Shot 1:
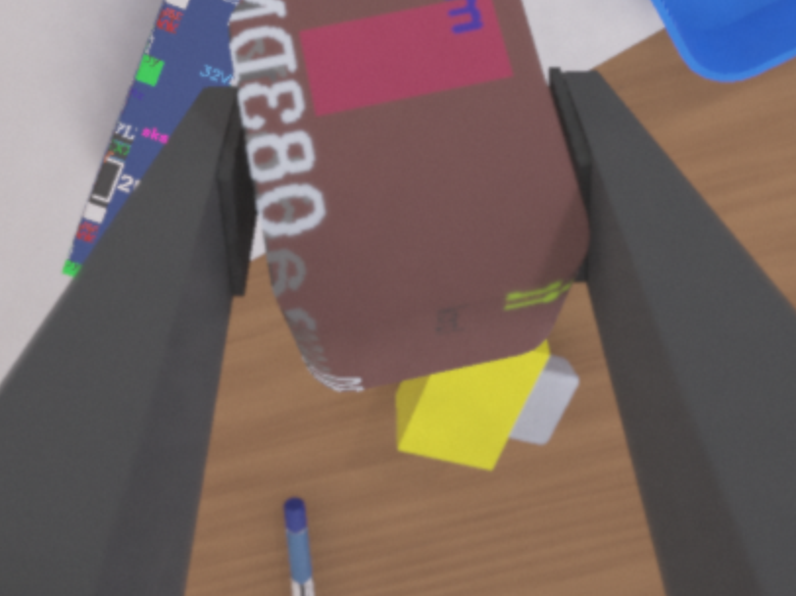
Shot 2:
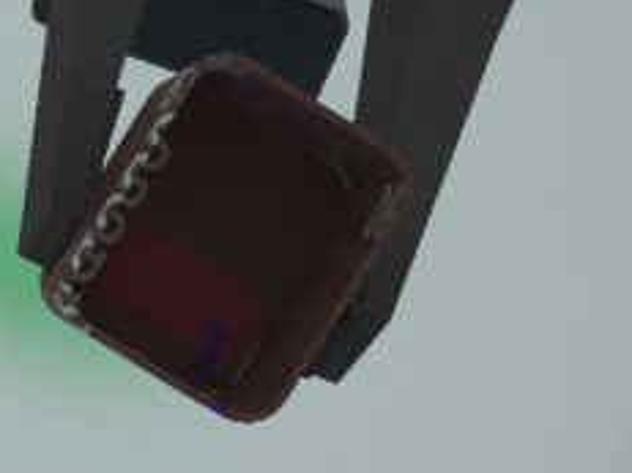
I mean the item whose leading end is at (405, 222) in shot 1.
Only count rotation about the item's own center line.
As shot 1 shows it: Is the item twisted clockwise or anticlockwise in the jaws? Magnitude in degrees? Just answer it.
10° anticlockwise
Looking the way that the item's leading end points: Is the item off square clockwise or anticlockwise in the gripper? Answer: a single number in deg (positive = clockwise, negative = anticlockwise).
-10
